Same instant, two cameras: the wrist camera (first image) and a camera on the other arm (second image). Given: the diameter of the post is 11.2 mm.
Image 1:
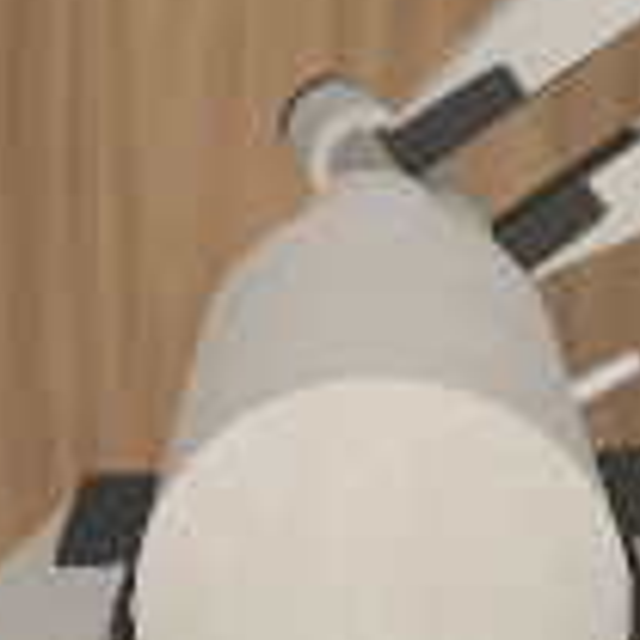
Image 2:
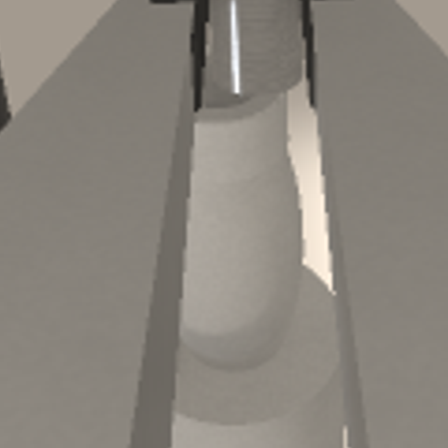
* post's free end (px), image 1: x=442, y=243
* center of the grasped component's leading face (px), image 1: x=373, y=247
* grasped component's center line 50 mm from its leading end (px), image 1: x=377, y=409
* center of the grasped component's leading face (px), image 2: x=219, y=79
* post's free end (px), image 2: x=258, y=73
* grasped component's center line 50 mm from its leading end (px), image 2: x=236, y=371
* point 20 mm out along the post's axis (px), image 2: x=264, y=220
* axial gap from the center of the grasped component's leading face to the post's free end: 4.1 mm
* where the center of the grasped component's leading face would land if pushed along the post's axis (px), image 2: x=218, y=50
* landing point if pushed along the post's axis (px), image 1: x=368, y=240
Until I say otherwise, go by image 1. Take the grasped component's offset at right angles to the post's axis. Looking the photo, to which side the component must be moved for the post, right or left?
Right
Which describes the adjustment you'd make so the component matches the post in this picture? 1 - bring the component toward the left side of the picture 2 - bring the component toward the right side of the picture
2
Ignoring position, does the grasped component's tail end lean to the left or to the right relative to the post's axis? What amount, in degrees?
left, 7°
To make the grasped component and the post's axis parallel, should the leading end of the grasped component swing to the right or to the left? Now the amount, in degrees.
left, 7°
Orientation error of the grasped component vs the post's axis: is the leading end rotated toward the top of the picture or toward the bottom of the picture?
up
